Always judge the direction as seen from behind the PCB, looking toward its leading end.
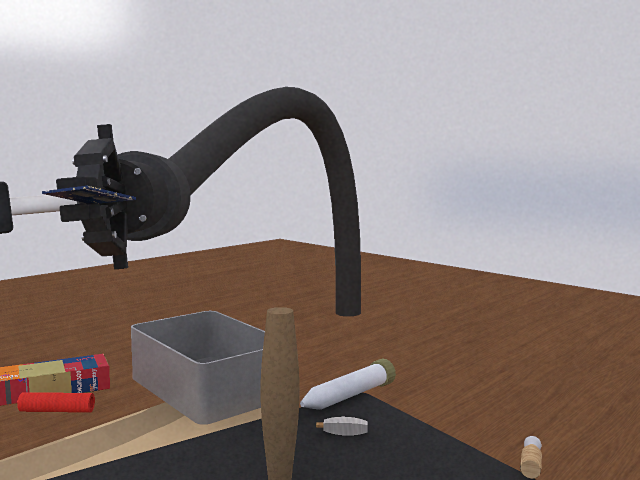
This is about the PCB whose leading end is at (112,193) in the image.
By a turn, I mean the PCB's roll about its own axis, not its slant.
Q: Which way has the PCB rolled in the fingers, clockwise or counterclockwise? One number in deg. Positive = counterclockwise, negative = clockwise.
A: 15
